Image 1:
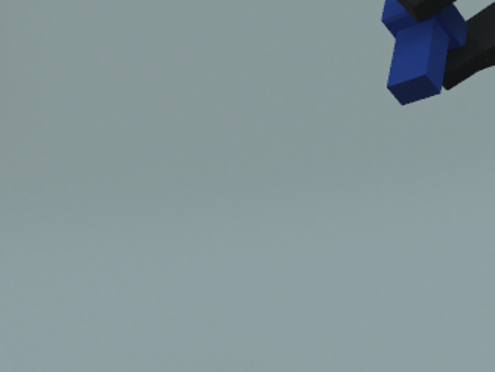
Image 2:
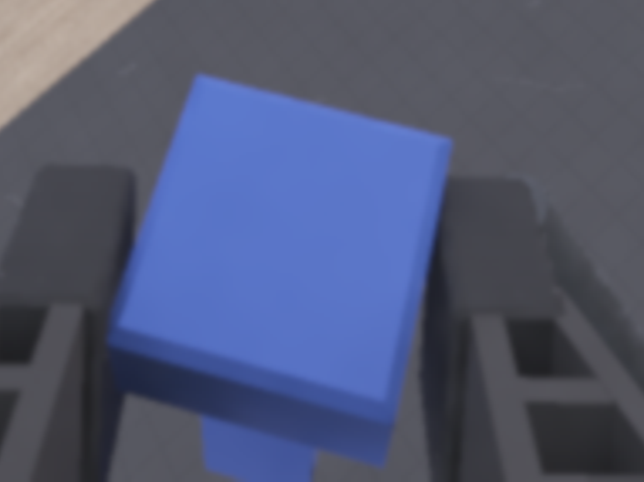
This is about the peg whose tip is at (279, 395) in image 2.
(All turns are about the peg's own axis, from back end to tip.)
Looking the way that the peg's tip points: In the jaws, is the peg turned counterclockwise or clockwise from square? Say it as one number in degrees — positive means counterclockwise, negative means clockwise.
-13
